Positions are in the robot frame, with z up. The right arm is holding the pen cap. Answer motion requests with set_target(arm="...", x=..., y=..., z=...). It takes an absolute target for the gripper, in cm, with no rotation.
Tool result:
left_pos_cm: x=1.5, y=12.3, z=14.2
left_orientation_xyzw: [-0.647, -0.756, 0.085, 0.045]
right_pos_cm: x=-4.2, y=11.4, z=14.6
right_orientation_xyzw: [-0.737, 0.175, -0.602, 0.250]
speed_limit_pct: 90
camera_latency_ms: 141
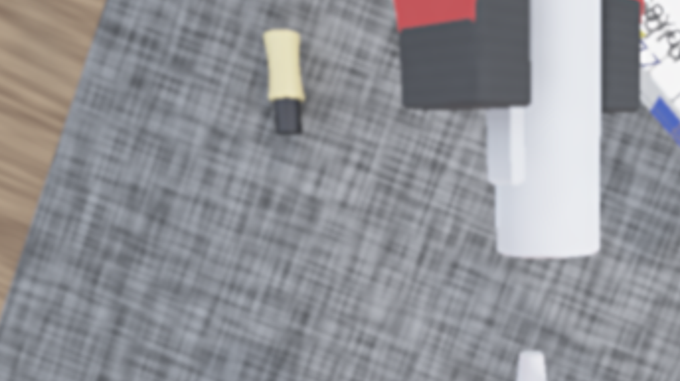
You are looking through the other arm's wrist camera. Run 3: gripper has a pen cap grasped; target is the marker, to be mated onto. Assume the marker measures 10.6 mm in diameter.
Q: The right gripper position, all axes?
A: x=-4.2, y=11.4, z=14.6
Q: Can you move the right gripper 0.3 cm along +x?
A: set_target(arm="right", x=-3.9, y=11.4, z=14.6)
